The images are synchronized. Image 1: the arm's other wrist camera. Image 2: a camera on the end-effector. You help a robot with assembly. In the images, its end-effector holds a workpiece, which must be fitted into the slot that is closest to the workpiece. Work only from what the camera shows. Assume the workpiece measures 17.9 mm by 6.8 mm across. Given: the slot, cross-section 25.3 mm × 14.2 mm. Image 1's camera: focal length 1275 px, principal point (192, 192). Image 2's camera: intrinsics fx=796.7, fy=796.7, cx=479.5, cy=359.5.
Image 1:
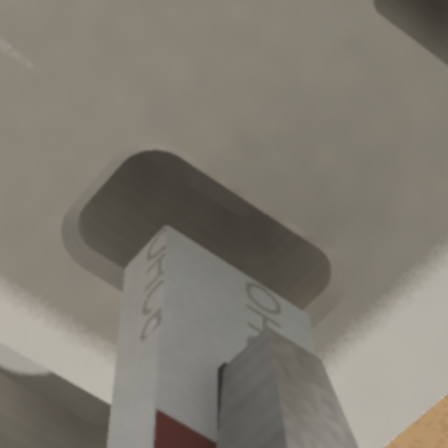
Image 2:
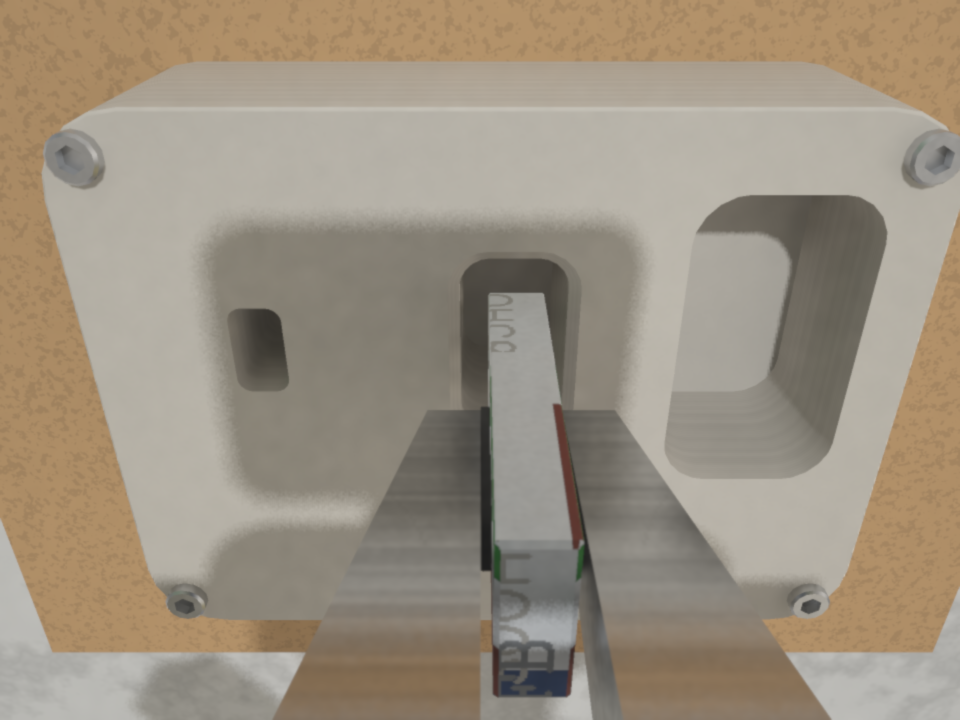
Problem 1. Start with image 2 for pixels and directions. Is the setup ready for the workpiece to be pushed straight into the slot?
Yes. It's lined up and straight, so guide it straight in.
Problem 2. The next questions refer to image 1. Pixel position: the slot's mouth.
(206, 258)
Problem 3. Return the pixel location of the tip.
(218, 290)
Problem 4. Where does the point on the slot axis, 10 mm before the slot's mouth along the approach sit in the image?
(205, 322)
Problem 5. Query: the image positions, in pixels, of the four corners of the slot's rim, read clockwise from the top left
(146, 143), (349, 276), (259, 360), (60, 239)
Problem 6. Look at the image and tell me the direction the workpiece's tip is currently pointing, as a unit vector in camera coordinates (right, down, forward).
[0.02, -0.55, 0.83]
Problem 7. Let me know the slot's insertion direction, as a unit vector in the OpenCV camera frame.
[0.02, -0.55, 0.83]
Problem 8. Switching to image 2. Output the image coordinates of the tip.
(514, 354)
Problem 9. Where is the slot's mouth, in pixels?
(513, 351)
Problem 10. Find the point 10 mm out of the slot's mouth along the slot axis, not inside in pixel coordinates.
(516, 390)
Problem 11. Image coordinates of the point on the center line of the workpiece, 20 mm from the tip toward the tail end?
(521, 447)
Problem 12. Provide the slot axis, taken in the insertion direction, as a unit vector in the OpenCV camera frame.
[0.00, -0.50, 0.87]
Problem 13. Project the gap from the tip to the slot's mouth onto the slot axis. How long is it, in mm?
3.8 mm
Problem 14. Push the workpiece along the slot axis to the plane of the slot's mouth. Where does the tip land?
(513, 340)
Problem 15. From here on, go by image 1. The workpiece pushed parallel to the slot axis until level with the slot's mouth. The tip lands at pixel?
(218, 266)
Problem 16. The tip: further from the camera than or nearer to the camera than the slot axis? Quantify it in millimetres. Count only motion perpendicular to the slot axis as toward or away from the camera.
further, 1.0 mm
